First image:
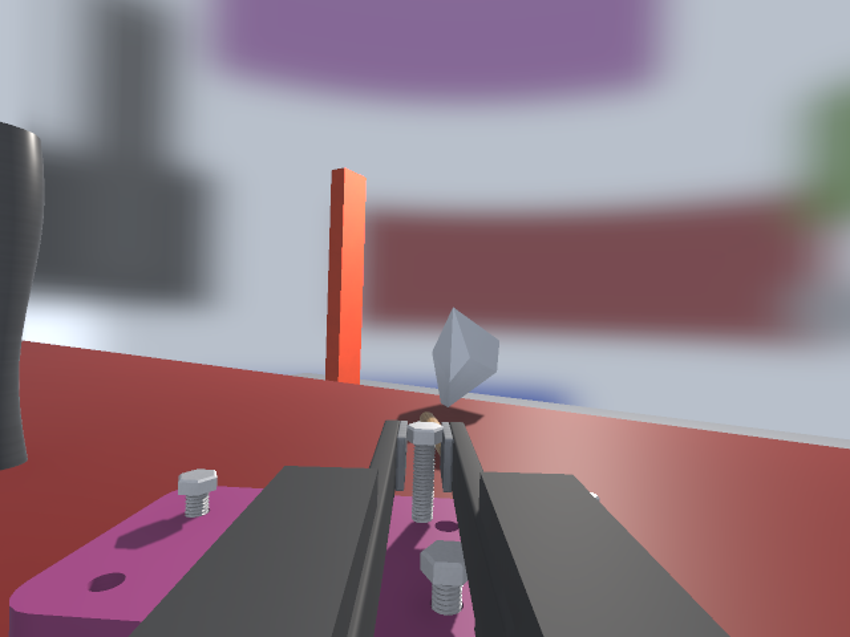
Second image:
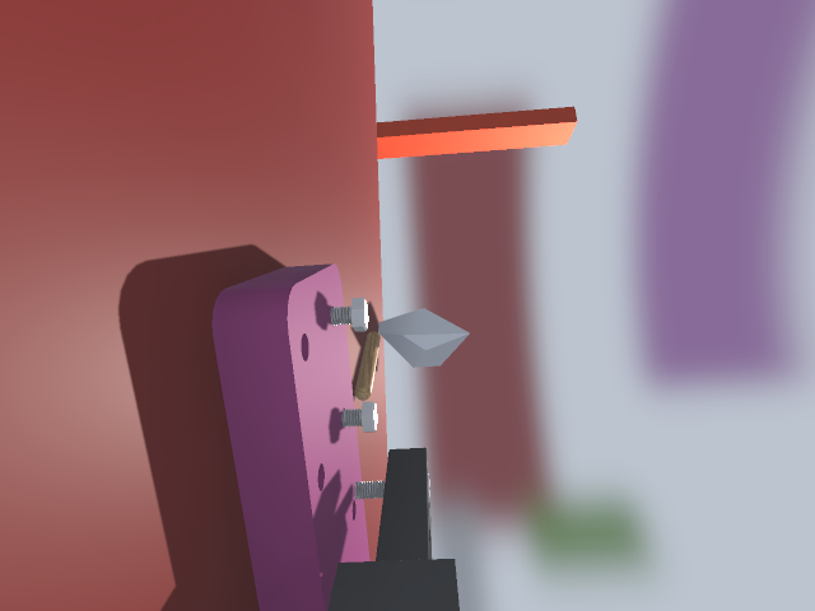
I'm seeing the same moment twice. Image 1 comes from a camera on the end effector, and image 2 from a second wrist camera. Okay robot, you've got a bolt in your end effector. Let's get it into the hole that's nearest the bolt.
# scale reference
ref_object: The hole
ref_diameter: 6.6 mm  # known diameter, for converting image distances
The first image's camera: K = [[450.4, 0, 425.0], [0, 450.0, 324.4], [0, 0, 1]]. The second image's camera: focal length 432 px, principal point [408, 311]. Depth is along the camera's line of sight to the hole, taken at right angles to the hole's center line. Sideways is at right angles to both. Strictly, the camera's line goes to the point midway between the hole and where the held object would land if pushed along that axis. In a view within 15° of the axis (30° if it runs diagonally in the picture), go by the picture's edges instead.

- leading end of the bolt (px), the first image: [422, 518]
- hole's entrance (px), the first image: [446, 526]
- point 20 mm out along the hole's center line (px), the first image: [449, 451]
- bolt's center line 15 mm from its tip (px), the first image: [424, 463]
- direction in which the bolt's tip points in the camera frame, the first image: [-0.03, 1.00, 0.02]
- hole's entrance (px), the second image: [354, 510]
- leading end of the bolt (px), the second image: [356, 490]
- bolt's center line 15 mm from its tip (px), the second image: [399, 488]
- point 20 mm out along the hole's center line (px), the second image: [411, 507]
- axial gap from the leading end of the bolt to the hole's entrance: 1 mm
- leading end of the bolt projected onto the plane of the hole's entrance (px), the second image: [352, 490]
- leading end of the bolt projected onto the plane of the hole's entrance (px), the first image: [422, 522]
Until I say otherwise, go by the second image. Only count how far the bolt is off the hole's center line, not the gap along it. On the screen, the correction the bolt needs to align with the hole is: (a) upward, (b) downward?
(b) downward
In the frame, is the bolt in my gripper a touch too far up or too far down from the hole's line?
up
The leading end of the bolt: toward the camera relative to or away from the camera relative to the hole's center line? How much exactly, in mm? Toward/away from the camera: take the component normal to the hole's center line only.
3 mm toward
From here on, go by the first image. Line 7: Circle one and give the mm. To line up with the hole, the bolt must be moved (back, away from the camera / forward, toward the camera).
Forward, toward the camera, 1 mm
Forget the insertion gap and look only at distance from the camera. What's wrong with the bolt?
Too far from the camera.
